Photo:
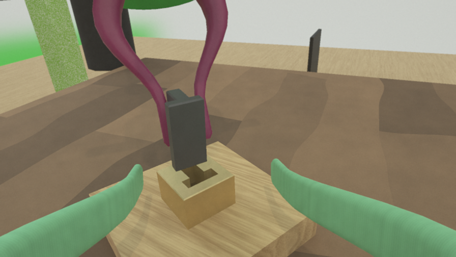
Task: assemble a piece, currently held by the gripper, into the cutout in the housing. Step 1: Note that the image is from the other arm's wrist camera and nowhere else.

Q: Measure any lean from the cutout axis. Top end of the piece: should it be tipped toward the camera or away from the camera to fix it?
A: away
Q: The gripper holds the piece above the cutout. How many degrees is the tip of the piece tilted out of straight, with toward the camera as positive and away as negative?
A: -2°
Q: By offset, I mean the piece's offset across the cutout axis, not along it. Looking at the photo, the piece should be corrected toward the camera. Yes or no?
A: No
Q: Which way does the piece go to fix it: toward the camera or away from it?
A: Away from the camera, 5 mm.
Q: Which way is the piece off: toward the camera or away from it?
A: Toward the camera, 5 mm.
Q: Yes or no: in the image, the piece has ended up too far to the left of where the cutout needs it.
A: Yes
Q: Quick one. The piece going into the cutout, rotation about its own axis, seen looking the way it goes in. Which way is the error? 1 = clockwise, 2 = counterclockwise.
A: 1
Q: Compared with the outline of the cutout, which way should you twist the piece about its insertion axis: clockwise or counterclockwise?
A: Twist it counterclockwise.
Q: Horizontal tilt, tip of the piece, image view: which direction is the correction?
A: Right
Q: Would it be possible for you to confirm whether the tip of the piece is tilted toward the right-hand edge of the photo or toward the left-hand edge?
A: It is tilted toward the left-hand edge.
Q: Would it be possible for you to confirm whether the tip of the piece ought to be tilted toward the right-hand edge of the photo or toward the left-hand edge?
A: It ought to be tilted toward the right-hand edge.
